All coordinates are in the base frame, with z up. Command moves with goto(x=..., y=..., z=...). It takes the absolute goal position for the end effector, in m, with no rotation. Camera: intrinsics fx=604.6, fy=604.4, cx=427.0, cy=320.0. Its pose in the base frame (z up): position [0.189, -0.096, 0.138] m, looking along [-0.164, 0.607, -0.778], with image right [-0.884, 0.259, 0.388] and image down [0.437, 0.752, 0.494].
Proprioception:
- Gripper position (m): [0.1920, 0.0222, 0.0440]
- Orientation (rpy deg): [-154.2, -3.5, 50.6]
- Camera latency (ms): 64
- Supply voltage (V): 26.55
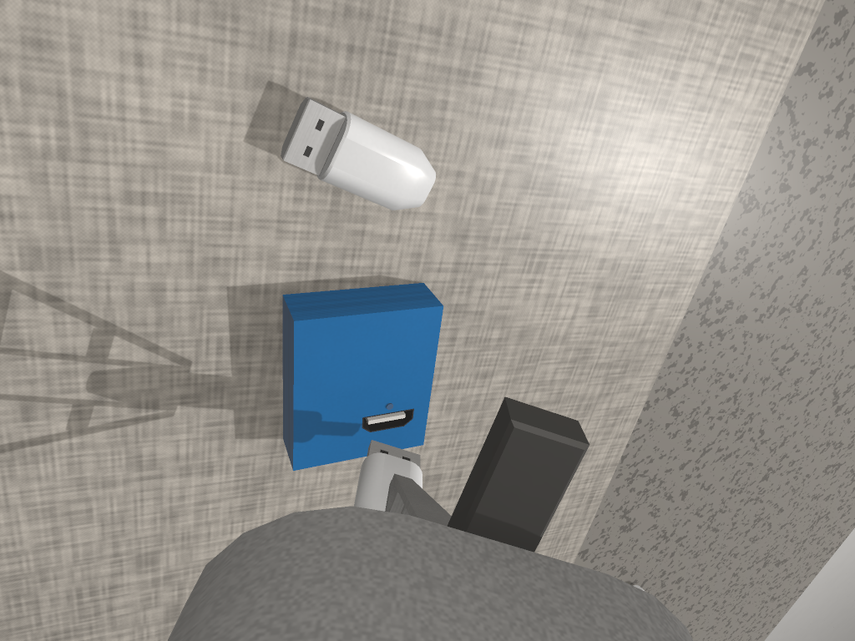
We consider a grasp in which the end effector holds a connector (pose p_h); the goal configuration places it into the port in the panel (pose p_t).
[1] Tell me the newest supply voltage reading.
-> 26.55 V
